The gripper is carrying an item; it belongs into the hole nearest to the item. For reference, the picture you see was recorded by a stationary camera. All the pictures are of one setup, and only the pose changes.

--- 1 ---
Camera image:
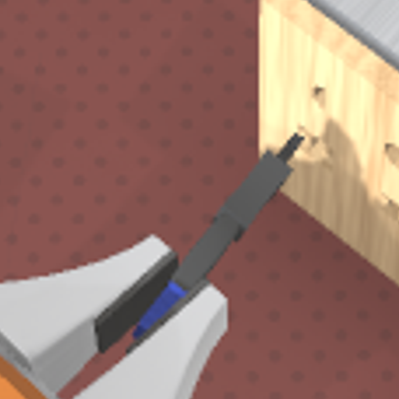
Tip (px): (296, 140)

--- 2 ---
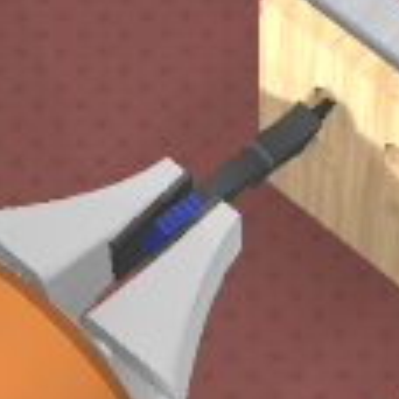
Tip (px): (325, 108)
